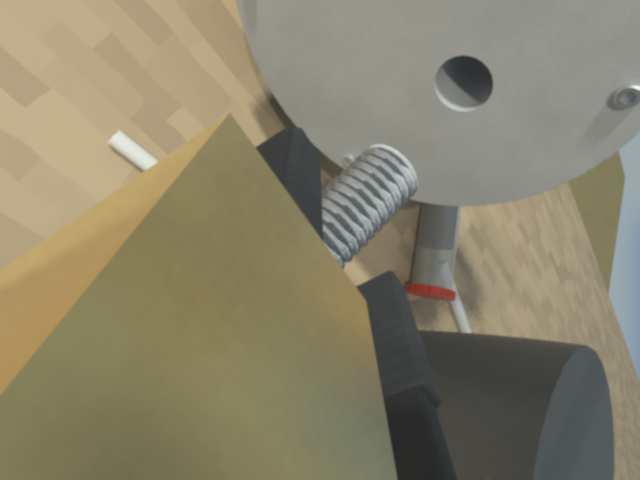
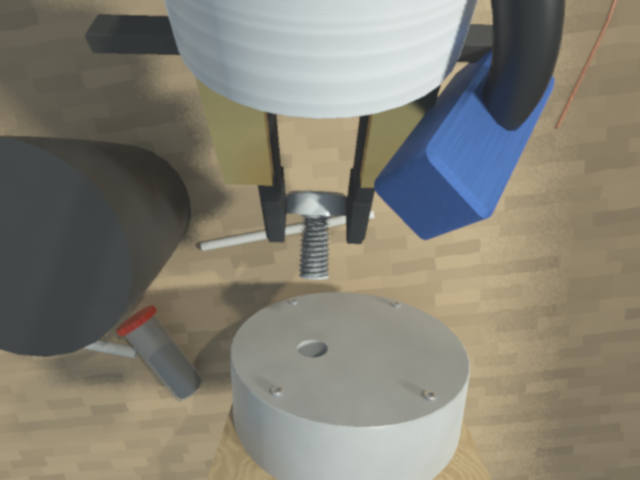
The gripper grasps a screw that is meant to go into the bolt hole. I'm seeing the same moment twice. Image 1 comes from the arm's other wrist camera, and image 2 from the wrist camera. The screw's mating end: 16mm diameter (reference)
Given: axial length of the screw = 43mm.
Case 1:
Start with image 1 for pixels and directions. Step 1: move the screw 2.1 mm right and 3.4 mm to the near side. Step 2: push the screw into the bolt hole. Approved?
Not yet. Swing the screw's back end 8° right and 10° to the near side, pivoting on its tip. Then make that move, and guide it straight in.
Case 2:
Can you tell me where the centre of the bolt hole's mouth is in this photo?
x=462, y=84
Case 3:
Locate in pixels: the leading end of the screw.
x=391, y=170
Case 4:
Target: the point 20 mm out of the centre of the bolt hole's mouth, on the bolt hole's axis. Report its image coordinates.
x=436, y=122
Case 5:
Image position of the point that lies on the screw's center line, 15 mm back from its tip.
x=351, y=210
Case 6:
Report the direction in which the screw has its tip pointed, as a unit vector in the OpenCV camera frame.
[0.67, -0.66, 0.33]
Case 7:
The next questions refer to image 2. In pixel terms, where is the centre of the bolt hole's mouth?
x=312, y=348
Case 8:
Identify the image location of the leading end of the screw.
x=313, y=276
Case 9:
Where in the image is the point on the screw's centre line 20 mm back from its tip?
x=315, y=237
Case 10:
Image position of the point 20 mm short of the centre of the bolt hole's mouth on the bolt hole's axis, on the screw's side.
x=313, y=314
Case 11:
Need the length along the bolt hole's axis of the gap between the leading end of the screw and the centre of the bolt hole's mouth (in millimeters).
39.1
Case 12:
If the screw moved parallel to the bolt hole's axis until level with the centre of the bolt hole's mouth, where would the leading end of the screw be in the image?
x=312, y=344
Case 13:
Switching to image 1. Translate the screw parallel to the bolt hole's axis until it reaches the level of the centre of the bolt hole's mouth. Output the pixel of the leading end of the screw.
x=449, y=90
